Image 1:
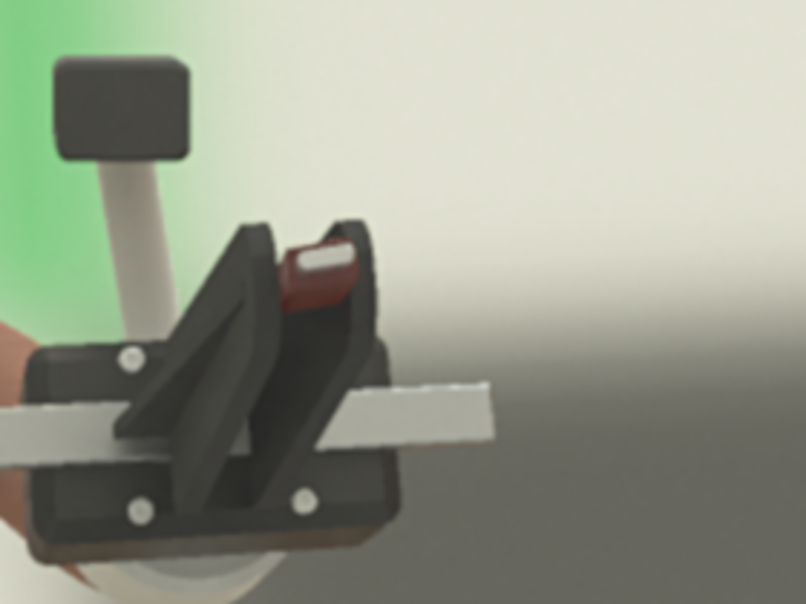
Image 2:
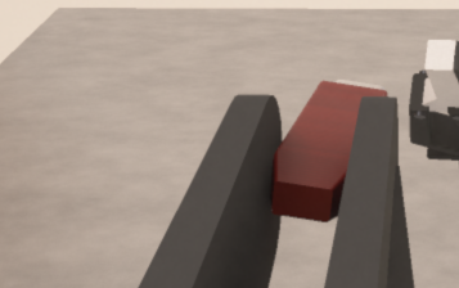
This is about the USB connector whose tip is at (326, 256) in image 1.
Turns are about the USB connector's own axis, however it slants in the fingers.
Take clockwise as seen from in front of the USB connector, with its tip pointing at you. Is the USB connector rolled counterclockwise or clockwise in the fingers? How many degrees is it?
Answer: Counterclockwise, 7 deg
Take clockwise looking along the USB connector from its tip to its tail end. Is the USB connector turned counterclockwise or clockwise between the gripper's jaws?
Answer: Counterclockwise
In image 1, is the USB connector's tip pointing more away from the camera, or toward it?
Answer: Toward
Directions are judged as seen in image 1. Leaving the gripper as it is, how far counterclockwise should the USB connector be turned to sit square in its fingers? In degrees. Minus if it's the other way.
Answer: -7
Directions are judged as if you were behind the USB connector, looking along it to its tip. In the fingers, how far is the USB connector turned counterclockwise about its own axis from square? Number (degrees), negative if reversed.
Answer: -7
